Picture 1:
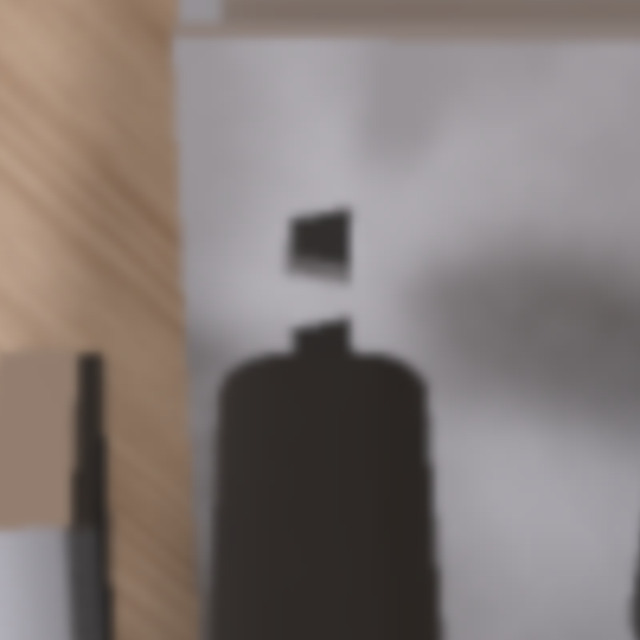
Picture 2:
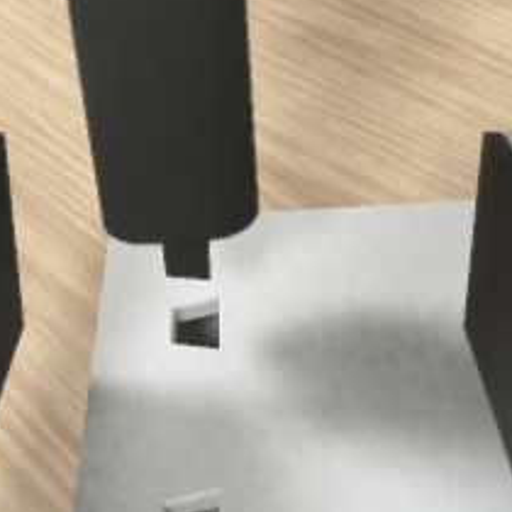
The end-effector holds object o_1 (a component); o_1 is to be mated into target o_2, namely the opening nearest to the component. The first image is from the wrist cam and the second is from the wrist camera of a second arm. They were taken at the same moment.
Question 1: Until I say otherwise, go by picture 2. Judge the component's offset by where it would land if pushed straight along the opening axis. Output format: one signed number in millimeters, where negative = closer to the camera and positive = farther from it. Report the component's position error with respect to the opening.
-1.6
